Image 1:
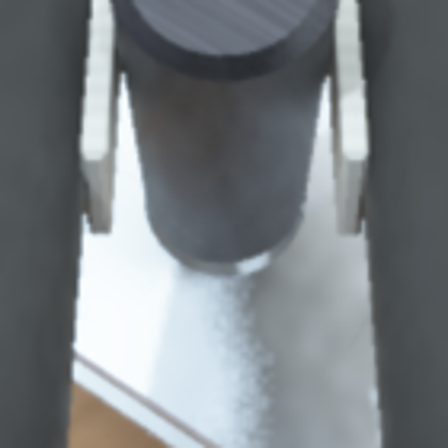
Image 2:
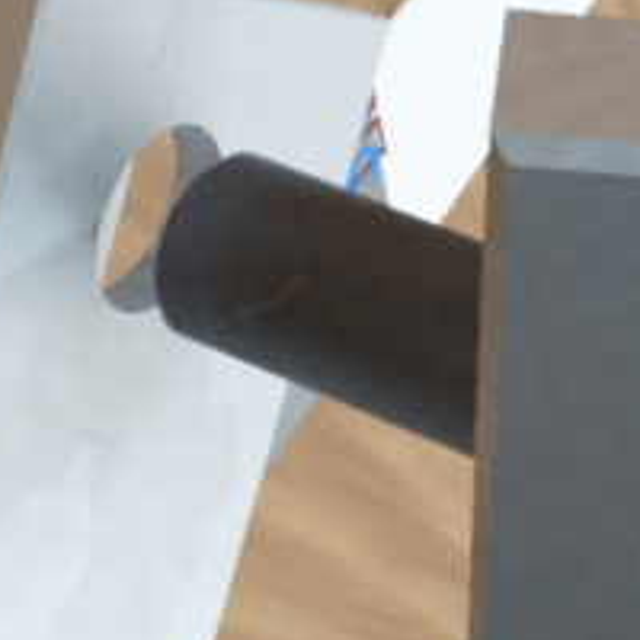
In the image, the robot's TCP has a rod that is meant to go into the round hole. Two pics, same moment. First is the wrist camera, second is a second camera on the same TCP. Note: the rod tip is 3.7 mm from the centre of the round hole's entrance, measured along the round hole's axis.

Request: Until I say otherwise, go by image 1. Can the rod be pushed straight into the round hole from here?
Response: Yes. It's lined up and straight, so guide it straight in.
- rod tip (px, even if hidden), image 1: (224, 186)
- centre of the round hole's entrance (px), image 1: (224, 194)
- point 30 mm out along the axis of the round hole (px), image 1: (224, 81)
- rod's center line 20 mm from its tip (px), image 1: (224, 114)
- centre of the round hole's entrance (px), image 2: (163, 219)
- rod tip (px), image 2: (205, 239)
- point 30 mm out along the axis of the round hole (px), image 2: (552, 374)
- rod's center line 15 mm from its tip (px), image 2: (396, 316)
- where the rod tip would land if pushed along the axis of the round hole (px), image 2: (160, 221)
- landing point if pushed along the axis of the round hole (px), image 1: (224, 197)
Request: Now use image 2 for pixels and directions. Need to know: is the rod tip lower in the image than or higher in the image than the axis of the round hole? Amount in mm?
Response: 0 mm
